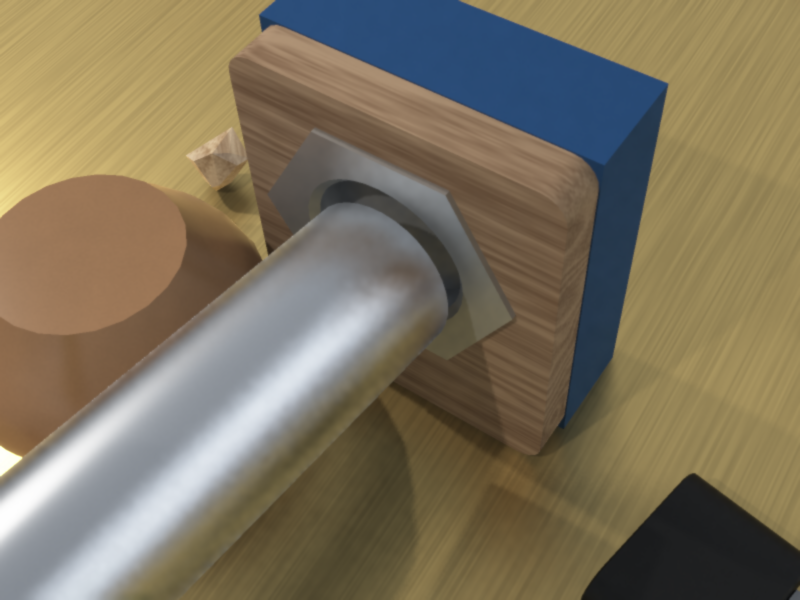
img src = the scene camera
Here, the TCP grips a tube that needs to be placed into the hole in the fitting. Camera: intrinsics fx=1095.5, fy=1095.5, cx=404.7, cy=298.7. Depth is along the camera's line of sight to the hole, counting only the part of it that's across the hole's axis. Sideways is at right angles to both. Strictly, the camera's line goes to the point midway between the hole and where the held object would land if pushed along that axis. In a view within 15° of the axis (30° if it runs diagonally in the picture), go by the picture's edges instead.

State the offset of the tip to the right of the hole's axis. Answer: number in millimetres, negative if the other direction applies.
2.4
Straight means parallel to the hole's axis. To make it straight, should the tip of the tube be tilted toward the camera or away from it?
The tip should be tilted 6° toward the camera.
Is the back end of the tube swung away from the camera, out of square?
No
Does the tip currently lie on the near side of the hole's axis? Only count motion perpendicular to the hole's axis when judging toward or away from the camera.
yes
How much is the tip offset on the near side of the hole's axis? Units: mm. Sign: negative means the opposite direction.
1.3
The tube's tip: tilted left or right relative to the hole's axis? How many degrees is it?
right, 5°
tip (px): (378, 275)
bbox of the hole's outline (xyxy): [315, 186, 454, 316]
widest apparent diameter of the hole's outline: 171 px
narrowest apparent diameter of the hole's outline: 85 px
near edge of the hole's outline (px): (413, 219)
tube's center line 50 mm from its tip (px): (232, 409)
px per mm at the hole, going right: 4.2
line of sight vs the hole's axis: 60°
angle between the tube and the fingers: 55°
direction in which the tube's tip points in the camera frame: [0.59, -0.57, 0.57]
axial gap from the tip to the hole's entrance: 5.9 mm
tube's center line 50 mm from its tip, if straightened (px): (241, 431)
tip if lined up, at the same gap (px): (369, 270)
